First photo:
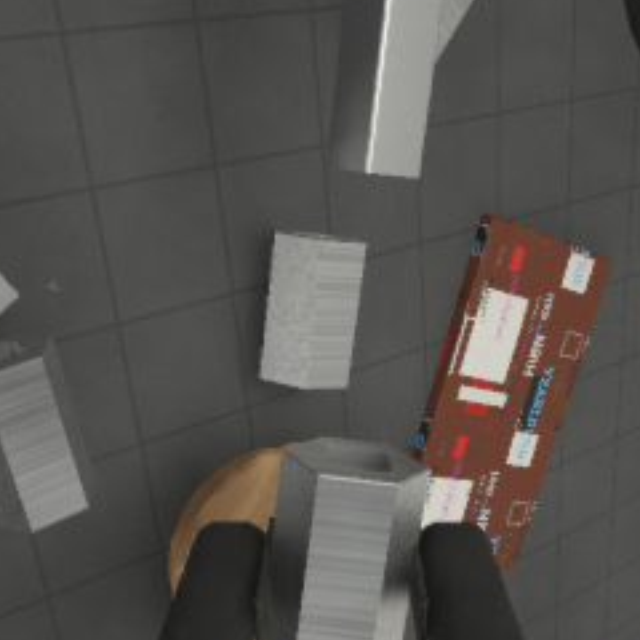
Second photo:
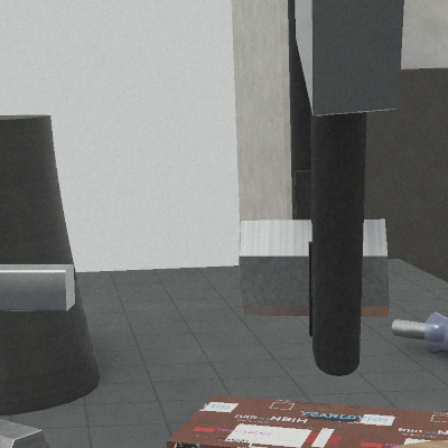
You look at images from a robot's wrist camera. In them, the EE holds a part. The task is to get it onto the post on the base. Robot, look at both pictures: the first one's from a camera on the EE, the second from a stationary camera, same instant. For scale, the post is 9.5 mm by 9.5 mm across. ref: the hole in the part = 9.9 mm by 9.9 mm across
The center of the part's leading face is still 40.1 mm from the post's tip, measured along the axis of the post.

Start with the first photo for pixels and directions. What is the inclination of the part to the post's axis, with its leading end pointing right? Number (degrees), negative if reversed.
0.8

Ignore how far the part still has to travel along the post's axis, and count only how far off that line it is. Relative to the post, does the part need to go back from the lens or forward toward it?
Back from the lens, 3 mm.

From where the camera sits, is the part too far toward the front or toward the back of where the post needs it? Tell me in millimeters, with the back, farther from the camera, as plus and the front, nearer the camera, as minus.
-3 mm

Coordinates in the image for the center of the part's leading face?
(356, 458)

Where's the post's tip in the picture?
(372, 172)

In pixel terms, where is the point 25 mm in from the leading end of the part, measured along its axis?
(335, 611)

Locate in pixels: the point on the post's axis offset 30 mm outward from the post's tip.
(347, 384)

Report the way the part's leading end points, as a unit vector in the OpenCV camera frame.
[0.13, -0.95, -0.30]

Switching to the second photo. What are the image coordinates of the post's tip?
(70, 287)

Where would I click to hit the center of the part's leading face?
(242, 268)

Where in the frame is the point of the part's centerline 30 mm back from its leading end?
(381, 268)

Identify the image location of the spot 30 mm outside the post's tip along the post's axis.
(198, 287)

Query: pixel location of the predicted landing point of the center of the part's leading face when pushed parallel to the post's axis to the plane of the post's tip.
(69, 268)

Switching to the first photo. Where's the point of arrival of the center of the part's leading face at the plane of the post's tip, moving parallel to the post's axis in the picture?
(392, 175)
